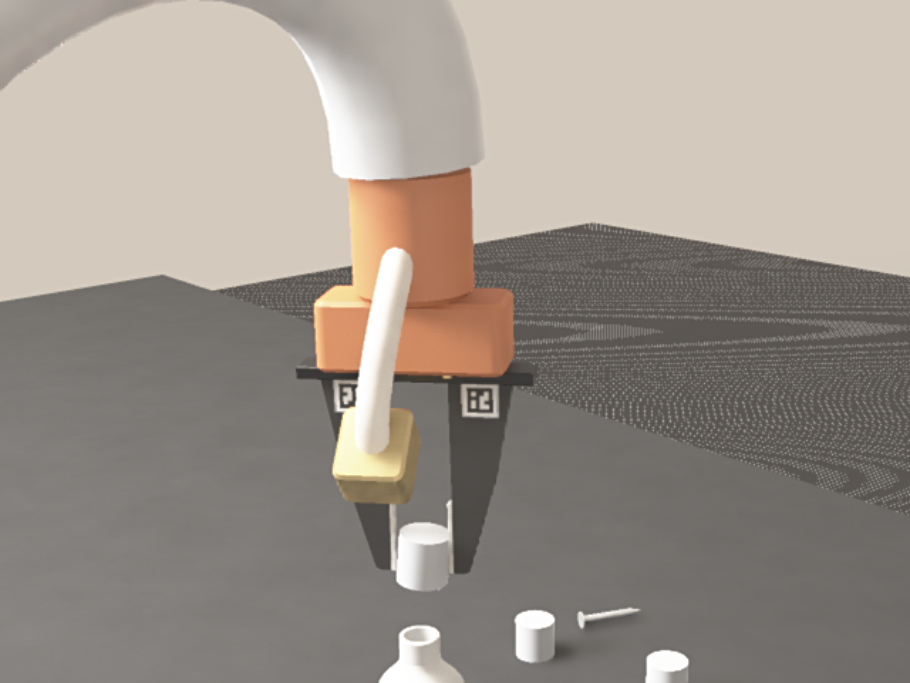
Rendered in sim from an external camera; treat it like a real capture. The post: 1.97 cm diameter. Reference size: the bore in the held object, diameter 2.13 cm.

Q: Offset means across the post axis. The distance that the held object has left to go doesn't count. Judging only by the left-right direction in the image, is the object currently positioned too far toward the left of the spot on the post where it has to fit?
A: No

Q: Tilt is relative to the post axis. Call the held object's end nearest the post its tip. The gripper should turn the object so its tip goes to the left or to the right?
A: So the tip goes to the right.

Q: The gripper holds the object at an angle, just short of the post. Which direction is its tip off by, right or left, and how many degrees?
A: Left, 5 degrees

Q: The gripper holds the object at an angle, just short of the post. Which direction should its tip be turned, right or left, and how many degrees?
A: Right, 5 degrees
